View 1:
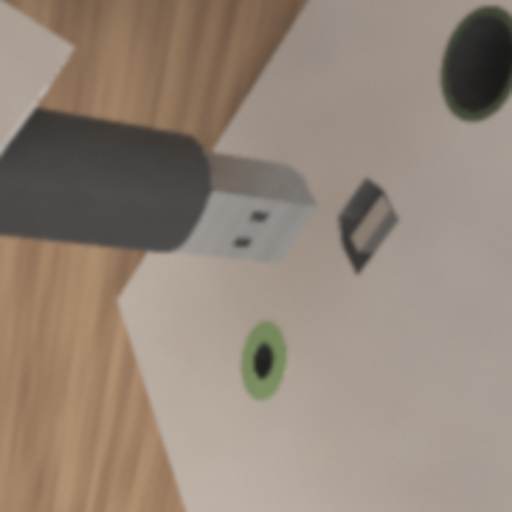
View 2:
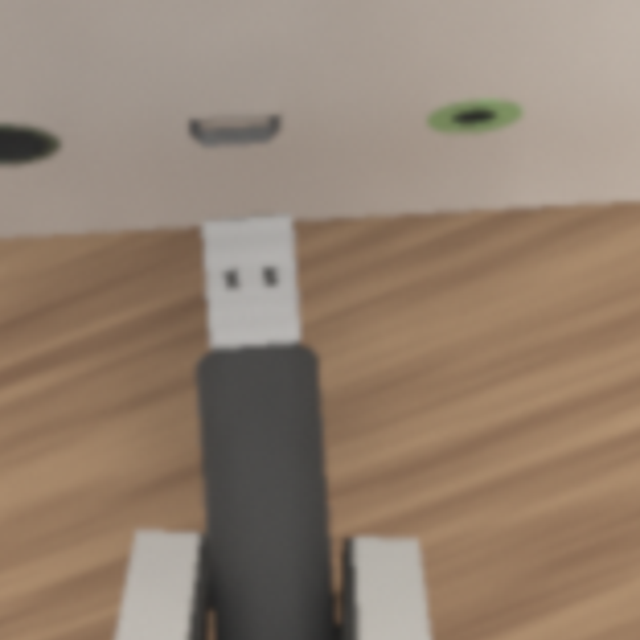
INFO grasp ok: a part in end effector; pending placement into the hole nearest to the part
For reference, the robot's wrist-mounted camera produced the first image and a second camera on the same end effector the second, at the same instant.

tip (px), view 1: [288, 210]
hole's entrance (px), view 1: [364, 222]
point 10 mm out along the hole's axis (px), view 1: [284, 209]
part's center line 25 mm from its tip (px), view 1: [47, 175]
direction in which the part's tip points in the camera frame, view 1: [0.73, 0.14, 0.67]
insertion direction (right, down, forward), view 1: [0.72, 0.16, 0.68]
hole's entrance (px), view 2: [235, 131]
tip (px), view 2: [247, 227]
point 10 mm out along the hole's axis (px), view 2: [240, 238]
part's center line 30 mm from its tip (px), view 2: [269, 550]
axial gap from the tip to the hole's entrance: 8.8 mm
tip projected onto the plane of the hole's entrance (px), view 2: [243, 134]
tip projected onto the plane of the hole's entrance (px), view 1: [358, 221]
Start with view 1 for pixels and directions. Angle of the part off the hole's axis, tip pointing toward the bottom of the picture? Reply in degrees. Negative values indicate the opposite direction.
-1
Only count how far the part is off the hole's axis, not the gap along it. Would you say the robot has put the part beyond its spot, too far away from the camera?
Yes
